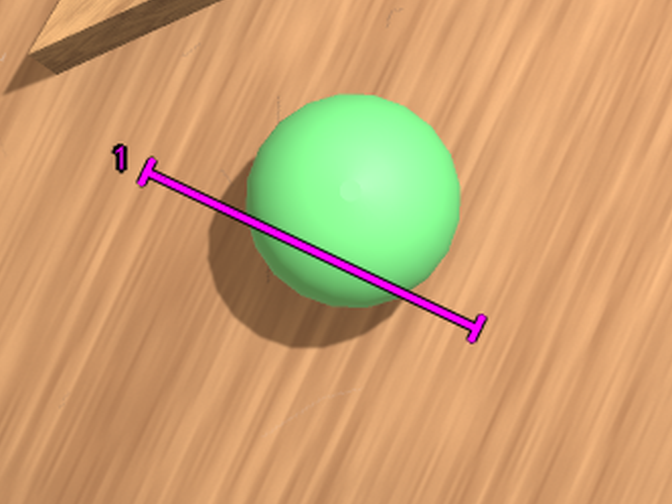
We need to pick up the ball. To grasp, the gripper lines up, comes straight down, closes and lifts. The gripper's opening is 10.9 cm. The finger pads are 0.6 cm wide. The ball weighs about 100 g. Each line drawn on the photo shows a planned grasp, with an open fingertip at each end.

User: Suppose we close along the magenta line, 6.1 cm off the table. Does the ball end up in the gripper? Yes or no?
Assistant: No
